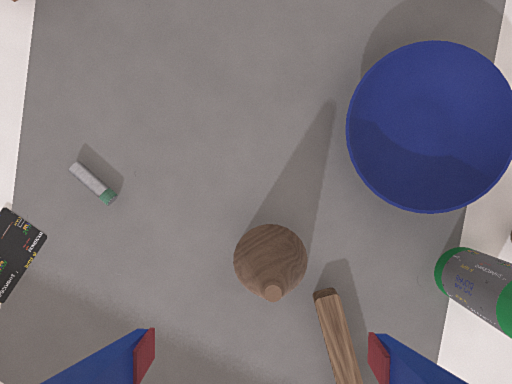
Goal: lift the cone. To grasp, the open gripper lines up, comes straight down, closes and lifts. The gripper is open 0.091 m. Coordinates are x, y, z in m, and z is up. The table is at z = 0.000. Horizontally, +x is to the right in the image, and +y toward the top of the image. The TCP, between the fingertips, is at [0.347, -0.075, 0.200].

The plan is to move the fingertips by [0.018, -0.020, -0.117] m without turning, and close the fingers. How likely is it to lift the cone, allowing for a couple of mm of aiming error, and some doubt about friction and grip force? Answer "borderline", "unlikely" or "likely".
borderline

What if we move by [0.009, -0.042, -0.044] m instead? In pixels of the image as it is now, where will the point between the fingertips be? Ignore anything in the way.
[278, 379]

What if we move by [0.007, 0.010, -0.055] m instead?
[274, 282]

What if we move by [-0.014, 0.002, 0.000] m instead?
[227, 340]

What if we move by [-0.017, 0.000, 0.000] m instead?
[220, 344]
